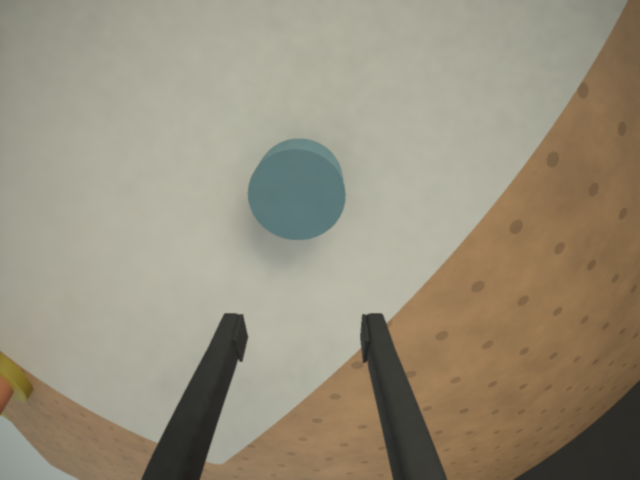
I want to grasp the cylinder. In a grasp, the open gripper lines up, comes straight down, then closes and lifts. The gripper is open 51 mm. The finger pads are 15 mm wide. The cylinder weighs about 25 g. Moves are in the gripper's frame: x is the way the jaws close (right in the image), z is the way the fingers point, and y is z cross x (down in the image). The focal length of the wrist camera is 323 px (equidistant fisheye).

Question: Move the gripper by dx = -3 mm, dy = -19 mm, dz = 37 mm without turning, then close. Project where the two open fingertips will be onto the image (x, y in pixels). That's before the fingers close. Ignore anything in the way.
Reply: [249, 247] and [350, 246]

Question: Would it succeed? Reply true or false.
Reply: false

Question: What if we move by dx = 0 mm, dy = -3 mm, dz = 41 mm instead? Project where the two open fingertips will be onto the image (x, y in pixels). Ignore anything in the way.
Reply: [259, 267] and [353, 267]

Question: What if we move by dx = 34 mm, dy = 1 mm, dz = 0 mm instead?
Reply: [322, 328] and [434, 324]

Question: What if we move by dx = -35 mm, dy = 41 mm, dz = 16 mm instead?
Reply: [205, 352] and [290, 357]

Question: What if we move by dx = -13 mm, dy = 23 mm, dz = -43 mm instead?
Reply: [208, 432] and [331, 439]

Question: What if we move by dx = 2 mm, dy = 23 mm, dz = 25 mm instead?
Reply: [264, 323] and [357, 322]

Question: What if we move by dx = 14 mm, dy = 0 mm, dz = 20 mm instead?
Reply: [281, 297] and [385, 296]

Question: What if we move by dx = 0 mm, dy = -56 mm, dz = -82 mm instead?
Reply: [112, 421] and [431, 441]
